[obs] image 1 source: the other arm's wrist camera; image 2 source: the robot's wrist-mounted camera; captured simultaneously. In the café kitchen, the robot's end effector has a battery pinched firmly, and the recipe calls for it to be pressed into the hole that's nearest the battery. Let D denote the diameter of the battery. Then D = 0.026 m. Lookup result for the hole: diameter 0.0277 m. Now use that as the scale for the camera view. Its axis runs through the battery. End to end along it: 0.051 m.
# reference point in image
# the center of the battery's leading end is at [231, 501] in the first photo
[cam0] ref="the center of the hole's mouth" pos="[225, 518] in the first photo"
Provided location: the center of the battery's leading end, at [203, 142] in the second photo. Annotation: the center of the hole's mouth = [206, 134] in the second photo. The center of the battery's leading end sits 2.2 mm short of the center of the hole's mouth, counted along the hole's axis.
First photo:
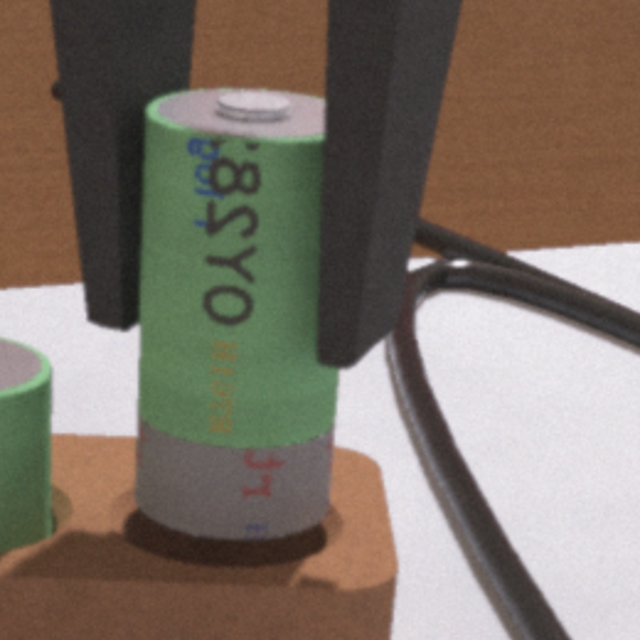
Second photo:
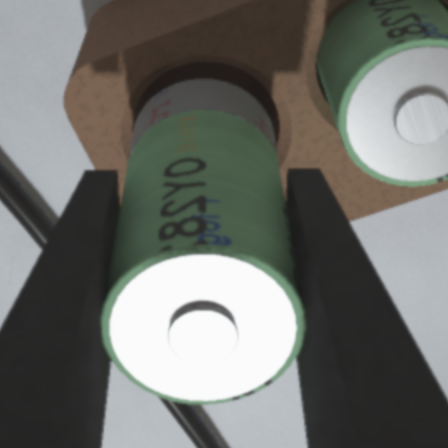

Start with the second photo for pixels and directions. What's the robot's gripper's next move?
It's lined up and straight, so push it straight in.
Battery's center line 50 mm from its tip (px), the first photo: [253, 112]
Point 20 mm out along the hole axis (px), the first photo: [233, 372]
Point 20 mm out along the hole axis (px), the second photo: [206, 192]
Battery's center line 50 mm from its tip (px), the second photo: [203, 331]
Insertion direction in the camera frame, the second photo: [-0.01, -0.43, 0.90]
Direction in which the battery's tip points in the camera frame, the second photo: [0.00, -0.43, 0.90]
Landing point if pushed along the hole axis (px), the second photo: [203, 137]
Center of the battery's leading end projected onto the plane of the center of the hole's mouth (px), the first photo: [230, 517]
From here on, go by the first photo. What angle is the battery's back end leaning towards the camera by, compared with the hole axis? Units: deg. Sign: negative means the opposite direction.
0
